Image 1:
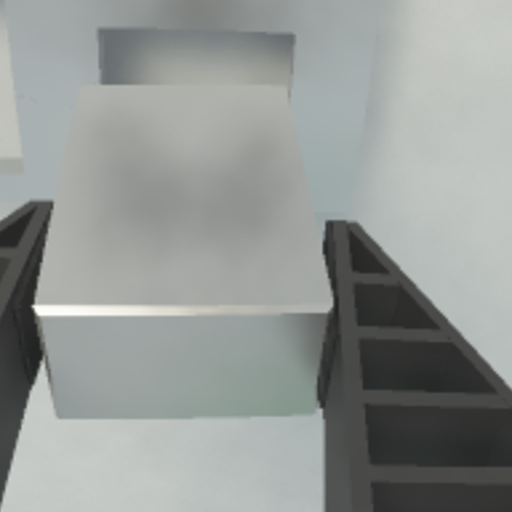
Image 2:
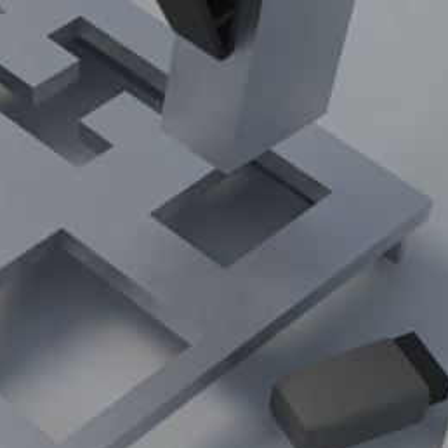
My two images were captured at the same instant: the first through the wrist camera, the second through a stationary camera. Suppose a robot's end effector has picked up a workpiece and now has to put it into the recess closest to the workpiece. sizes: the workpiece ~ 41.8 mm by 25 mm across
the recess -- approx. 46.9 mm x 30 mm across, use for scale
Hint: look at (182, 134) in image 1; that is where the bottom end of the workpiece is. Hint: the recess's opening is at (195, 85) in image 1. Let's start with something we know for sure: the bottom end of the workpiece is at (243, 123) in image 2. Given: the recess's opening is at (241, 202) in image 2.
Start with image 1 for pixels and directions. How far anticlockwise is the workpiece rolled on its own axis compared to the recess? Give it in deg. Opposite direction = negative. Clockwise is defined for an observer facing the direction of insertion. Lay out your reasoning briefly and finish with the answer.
Across its tip, its midline runs from (88, 135) to (276, 135)
Matched to the recess, that would run from (88, 135) to (276, 135)
So it's rolled about 0°
So: 0
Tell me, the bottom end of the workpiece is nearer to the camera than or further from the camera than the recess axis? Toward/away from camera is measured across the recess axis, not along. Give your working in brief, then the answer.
Image 1: tip at (182, 134), recess at (195, 85)
Image 2: tip at (243, 123), recess at (241, 202)
Let g be the gap along the axis, d the offset away from image 1's camera, and s the offset to the right in image 1
s ≈ -1.4 mm
In image 1 it looks 10.7 mm out along the axis: 0.47 g + 0.88 d + 0.01 s = 10.7
In image 2 it looks 21.3 mm out along the axis: 0.73 g - 0.45 d + 0.51 s = 21.3
Solving: g = 28.3 mm, d = -3.0 mm
So: nearer
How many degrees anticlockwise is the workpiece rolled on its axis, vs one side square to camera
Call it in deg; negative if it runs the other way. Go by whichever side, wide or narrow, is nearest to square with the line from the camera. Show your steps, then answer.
Across its tip, its midline runs from (88, 135) to (276, 135)
Square to the camera, that would run from (88, 135) to (276, 134)
So it's rolled about 0°
So: 0
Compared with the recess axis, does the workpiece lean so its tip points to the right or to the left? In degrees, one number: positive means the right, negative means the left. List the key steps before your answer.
Tip at (182, 134)
50 mm back along its center line: (183, 297)
If it were straight, that would be at (162, 296)
The difference has a component of 20.9 px to the right
At about 6.18 px/mm, that's 20.9 / 6.18 = 3.4 mm
Its tail end leans asin(3.4 / 50) = 4° that way, so its tip points to the left
So: -4
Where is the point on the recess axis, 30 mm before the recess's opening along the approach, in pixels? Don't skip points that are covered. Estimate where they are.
(187, 151)
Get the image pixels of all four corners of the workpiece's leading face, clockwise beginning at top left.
(85, 87), (280, 87), (273, 179), (92, 180)
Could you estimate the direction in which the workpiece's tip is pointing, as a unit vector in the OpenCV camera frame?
[-0.09, -0.62, 0.78]
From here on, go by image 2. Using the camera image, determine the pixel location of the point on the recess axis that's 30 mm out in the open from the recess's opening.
(254, 122)
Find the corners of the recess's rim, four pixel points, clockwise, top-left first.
(148, 214), (257, 140), (333, 191), (225, 269)
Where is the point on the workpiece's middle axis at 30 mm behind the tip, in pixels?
(262, 32)
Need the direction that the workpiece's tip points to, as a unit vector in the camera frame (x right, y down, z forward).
[-0.08, 0.62, 0.78]
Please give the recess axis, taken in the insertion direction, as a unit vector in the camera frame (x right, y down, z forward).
[-0.03, 0.59, 0.81]
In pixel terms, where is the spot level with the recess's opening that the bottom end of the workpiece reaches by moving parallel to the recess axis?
(231, 199)
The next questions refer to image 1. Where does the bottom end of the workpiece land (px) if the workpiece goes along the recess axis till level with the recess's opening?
(190, 74)
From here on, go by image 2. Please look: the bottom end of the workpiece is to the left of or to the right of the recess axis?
left
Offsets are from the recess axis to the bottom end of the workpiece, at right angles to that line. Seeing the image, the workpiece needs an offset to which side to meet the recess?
The right
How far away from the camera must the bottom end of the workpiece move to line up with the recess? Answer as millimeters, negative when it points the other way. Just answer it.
-0.9
